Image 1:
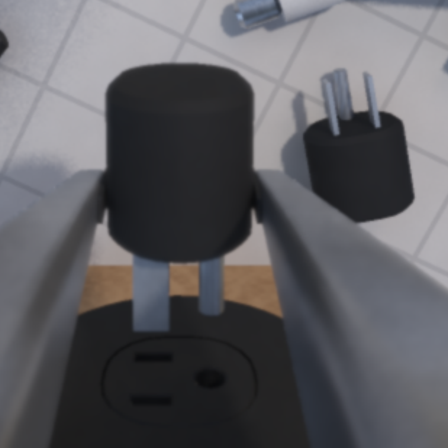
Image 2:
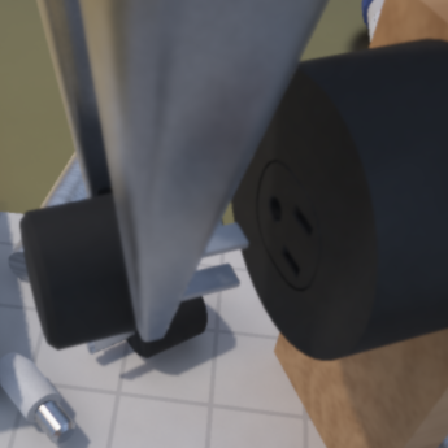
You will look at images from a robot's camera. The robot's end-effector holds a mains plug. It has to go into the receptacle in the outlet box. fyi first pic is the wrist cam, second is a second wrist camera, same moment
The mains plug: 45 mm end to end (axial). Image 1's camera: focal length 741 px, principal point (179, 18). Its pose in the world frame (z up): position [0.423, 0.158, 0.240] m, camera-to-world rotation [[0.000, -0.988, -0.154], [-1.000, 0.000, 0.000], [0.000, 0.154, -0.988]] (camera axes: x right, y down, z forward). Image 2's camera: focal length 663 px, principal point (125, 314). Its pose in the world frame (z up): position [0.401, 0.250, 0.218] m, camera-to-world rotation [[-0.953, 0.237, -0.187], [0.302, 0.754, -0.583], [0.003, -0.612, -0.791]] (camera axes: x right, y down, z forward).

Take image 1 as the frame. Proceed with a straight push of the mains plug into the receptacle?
Yes. It's lined up and straight, so push it straight in.
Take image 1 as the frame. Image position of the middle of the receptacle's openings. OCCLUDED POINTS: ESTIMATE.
(179, 377)
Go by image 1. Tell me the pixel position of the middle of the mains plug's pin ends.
(179, 310)
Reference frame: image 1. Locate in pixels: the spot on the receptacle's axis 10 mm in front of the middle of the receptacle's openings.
(179, 328)
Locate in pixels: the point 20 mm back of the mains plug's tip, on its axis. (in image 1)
(179, 210)
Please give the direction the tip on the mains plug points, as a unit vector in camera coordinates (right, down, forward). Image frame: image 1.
[0.00, 0.99, 0.16]
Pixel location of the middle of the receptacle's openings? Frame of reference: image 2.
(286, 226)
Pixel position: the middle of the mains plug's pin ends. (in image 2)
(230, 239)
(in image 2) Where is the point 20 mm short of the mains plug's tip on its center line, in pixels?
(145, 258)
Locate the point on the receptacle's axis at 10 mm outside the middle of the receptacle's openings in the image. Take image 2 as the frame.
(245, 235)
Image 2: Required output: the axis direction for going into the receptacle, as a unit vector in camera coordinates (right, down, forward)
[0.95, -0.24, 0.19]
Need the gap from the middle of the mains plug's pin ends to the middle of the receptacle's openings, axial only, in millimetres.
14
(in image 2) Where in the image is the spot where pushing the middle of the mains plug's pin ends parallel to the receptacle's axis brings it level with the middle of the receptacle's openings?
(285, 226)
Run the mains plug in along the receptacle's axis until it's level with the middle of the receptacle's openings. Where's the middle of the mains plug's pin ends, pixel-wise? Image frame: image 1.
(179, 377)
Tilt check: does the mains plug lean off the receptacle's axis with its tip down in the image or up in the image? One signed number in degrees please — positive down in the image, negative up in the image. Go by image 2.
0
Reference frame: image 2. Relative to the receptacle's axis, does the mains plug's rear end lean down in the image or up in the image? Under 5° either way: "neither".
neither
